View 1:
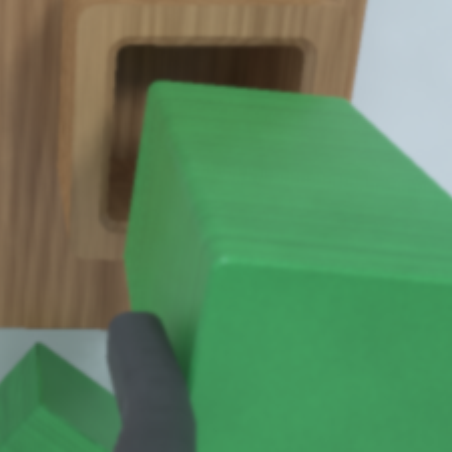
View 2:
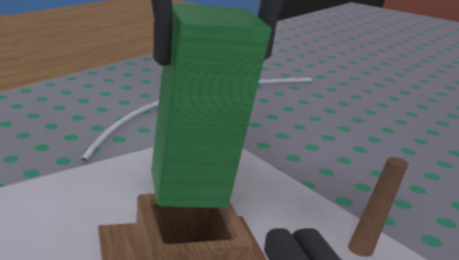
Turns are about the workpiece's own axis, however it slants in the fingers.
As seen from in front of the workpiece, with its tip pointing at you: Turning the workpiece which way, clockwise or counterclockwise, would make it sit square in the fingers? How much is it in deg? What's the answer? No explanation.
clockwise, 4.3°
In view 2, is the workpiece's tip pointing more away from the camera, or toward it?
away
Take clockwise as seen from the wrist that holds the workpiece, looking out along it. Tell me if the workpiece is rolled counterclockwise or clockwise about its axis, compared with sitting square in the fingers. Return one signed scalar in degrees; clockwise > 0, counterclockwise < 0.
+4.3
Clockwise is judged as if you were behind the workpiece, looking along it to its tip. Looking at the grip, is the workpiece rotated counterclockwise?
no
